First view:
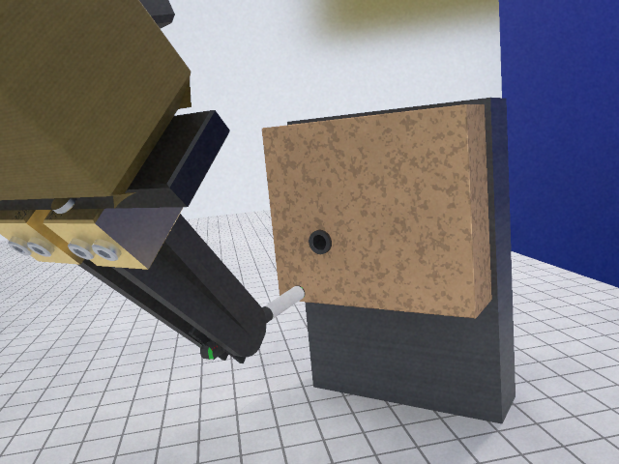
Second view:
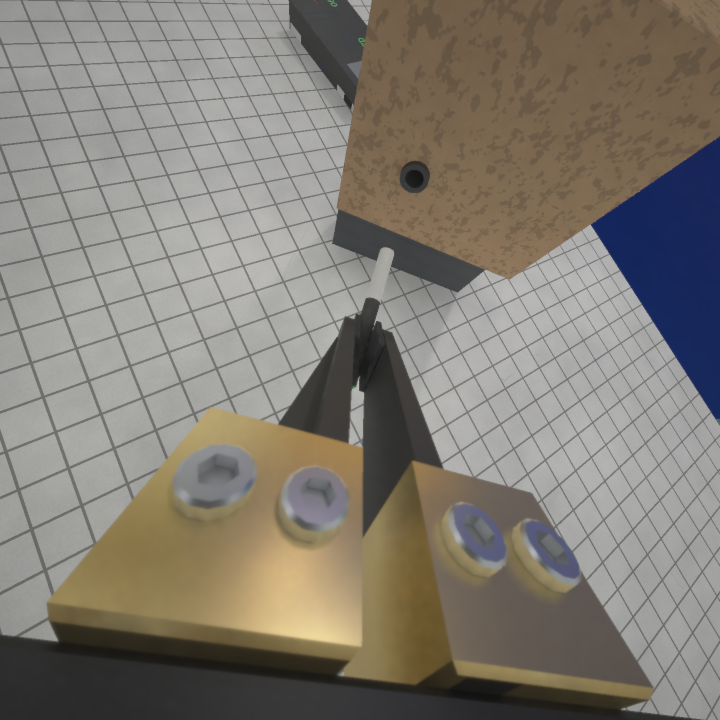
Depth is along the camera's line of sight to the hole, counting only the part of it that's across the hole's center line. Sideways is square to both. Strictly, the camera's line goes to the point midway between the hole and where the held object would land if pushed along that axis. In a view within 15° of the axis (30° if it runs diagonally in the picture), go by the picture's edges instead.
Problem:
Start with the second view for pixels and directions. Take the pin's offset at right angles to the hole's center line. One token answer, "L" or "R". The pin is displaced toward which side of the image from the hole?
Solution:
L
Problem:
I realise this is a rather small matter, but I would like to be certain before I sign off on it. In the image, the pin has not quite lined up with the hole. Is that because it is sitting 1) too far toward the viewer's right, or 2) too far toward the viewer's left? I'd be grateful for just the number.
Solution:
2
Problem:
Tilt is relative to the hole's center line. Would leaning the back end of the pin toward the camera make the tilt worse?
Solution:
No
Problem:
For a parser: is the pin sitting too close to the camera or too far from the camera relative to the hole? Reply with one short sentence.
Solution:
It is too far from the camera.
